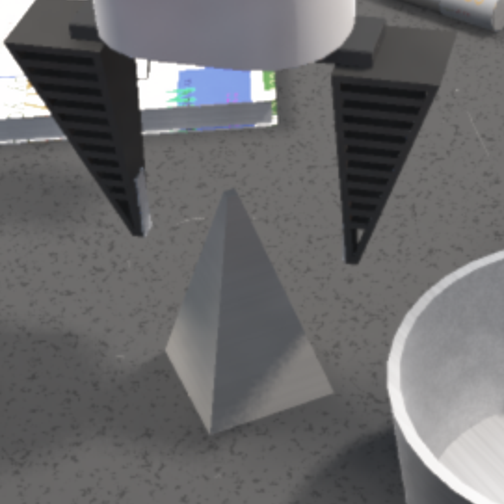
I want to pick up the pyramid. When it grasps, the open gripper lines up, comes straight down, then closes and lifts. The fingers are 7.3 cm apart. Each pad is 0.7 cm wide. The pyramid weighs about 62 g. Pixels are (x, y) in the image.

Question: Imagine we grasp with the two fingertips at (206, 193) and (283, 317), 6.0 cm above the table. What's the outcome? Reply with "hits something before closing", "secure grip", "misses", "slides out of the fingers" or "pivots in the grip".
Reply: secure grip
